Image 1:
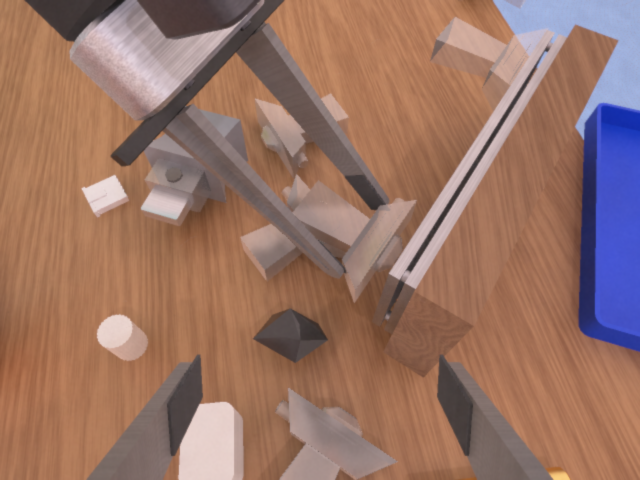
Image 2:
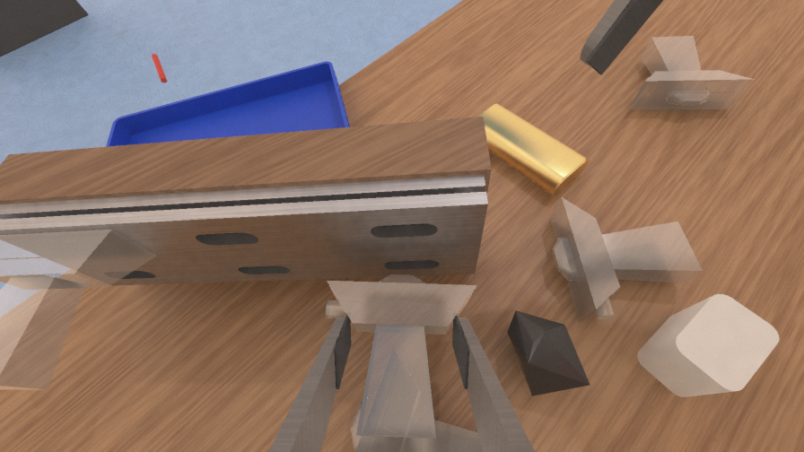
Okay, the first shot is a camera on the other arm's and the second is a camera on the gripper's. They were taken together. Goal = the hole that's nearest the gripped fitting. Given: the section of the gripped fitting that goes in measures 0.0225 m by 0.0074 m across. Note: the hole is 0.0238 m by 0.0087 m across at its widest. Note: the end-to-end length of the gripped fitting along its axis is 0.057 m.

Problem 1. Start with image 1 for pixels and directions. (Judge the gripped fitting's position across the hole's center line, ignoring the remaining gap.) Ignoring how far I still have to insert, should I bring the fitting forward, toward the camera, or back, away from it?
I should bring it forward.

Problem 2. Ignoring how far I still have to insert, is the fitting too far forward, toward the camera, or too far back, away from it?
It's too far back.

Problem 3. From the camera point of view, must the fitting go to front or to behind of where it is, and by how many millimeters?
To front, 2.0 mm

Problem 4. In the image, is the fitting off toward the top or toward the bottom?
Top
